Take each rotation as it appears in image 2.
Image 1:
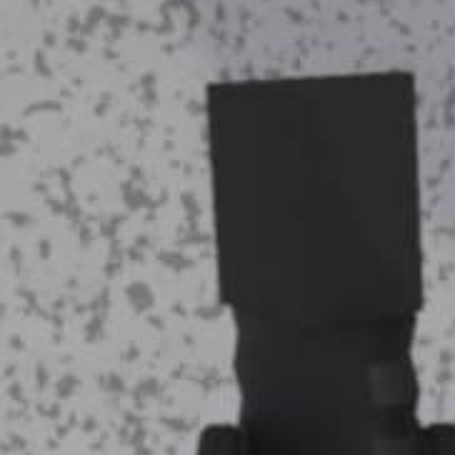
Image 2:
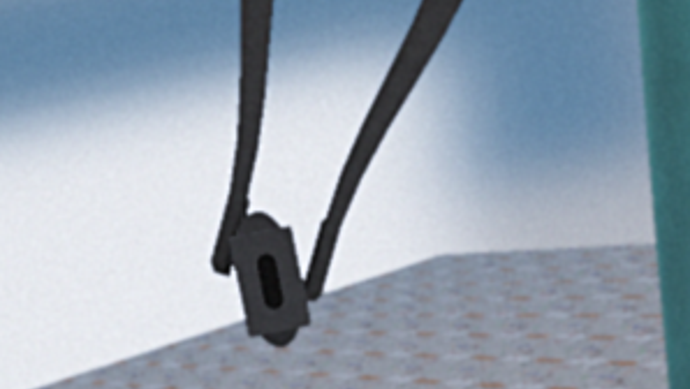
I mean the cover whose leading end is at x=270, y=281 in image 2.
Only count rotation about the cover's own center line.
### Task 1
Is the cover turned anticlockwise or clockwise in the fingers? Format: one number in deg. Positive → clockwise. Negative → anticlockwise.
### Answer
-27
